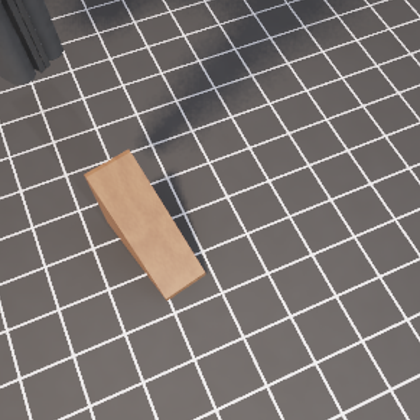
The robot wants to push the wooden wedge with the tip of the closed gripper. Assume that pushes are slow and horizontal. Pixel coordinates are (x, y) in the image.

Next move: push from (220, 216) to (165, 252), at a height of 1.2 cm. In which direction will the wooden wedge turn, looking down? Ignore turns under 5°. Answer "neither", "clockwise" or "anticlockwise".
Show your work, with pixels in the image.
In the image, it goes mostly left.
The center of mass is at (141, 222).
The push's line passes below the center of mass.
Pushing left, below the center of mass, turns it clockwise.
Answer: clockwise
